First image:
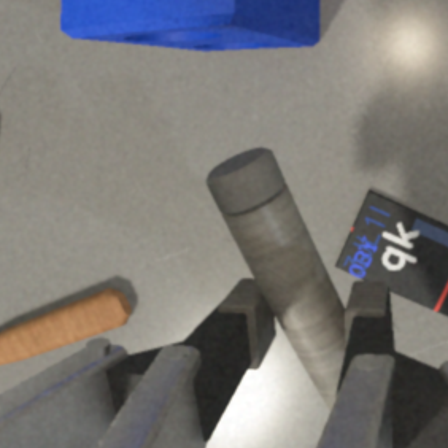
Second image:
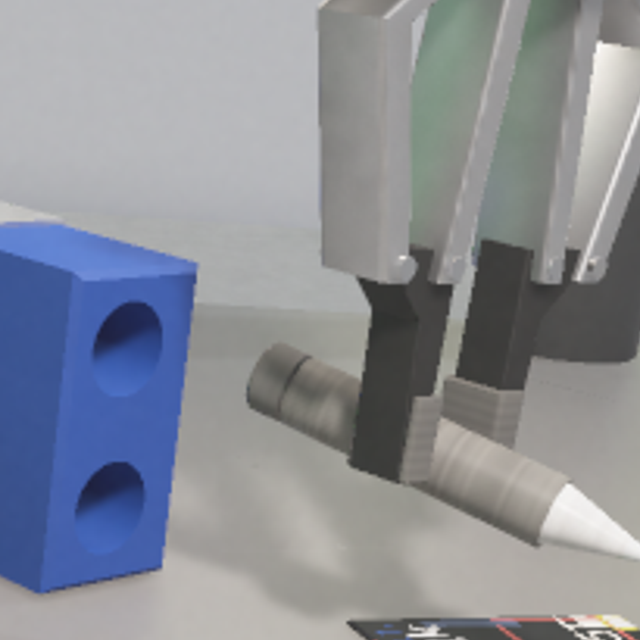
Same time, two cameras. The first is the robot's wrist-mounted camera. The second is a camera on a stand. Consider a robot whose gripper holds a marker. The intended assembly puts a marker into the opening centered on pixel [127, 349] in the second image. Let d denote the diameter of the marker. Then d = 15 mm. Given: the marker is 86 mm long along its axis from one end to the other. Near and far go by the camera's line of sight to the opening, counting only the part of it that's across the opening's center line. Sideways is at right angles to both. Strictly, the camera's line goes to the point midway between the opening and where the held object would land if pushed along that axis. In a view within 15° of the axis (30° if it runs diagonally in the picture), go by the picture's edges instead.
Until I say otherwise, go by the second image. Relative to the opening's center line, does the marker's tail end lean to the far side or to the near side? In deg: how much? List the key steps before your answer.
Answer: If it were straight, the marker would be seen about 50° from end-on
It's seen about 72° from end-on
Its tail end leans 72 - 50 = 22° to the far side, so its leading end points to the near side
Final answer: far side, 22°
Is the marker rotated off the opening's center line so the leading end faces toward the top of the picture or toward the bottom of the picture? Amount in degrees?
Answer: up, 7°
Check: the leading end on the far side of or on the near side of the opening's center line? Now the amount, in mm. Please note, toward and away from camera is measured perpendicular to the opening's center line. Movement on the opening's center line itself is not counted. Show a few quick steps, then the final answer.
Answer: The second image: leading end at (262, 373), opening at (127, 349)
The first image: leading end at (236, 162), opening at (173, 37)
Let g be the gap along the axis, d the offset away from the second image's camera, and s the offset downward in the second image
s ≈ -3.9 mm
In the second image it looks 27.7 mm out along the axis: 0.73 g + 0.68 d = 27.7
In the first image it looks 12.2 mm across the axis (right is positive): 0.99 d + 0.17 s = 12.2
Solving: g = 25.8 mm, d = 13.0 mm
Final answer: far side, 13.0 mm
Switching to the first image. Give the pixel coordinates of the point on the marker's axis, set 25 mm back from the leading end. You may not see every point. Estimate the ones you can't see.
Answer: (286, 265)
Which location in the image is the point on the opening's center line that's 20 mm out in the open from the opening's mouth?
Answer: (175, 134)
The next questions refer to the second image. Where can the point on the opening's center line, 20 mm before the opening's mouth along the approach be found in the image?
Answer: (196, 371)
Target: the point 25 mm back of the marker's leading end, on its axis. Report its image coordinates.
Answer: (369, 424)
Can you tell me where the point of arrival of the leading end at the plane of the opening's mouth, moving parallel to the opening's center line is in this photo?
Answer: (173, 344)
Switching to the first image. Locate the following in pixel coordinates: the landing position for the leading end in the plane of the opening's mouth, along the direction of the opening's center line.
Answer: (234, 33)
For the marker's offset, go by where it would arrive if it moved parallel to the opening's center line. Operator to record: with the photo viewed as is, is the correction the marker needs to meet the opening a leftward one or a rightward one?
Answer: Leftward
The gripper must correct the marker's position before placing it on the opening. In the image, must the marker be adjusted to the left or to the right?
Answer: To the left
